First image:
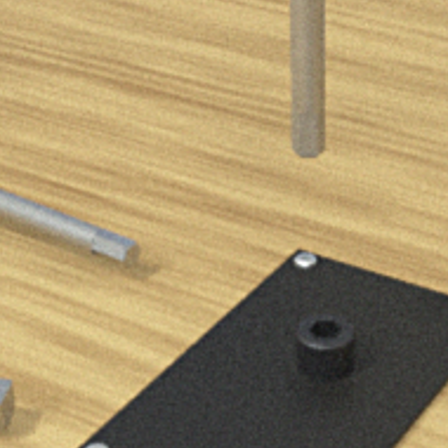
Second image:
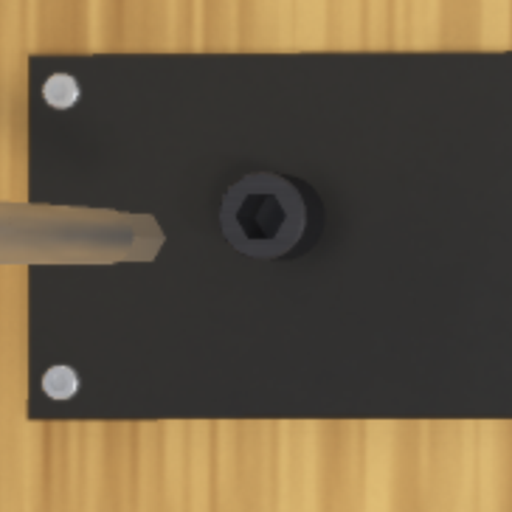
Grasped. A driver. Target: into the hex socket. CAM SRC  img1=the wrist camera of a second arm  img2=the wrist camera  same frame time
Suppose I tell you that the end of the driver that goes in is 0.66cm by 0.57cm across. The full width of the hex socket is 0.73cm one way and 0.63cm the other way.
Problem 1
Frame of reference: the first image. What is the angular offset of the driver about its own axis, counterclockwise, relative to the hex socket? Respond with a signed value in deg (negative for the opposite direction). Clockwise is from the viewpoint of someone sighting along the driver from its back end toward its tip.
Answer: 0

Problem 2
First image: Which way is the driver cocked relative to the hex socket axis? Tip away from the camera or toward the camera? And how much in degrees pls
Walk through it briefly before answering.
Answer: If it were straight, the driver would be seen about 62° from end-on
It's seen about 62° from end-on
Its back end leans 62 - 62 = 0°
Answer: 0 deg

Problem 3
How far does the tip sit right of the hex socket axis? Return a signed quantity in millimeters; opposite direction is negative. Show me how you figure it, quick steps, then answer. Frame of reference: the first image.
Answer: Tip at [308, 152], hex socket at [325, 329]
Gap along the axis ≈ 40.9 mm
Pushed straight in, it lands at [310, 324]
Its miss has a component of 15.3 px left
Scale that way ≈ 4.79 px/mm
Offset = 15.3 / 4.79 = 3.2 mm
Answer: -3.2

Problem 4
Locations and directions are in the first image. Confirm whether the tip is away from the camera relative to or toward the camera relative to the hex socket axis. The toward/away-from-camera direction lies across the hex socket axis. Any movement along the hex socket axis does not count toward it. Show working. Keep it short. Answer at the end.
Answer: The first image: tip at [308, 152], hex socket at [325, 329]
The second image: tip at [140, 238], hex socket at [260, 216]
Let g be the gap along the axis, d the offset away from the first image's camera, and s the offset to the right in the first image
s ≈ -3.2 mm
In the first image it looks 34.6 mm out along the axis: 0.82 g + 0.58 d = 34.6
In the second image it looks 3.8 mm across the axis (down is positive): 0.57 d - 0.82 s = 3.8
Solving: g = 40.7 mm, d = 2.1 mm
Answer: away
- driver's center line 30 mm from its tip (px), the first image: [307, 9]
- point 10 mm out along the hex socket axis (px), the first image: [325, 289]
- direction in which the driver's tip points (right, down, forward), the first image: [0.02, 0.87, 0.49]
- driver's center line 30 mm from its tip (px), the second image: [26, 233]
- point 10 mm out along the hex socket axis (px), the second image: [234, 214]
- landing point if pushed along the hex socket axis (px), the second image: [259, 243]
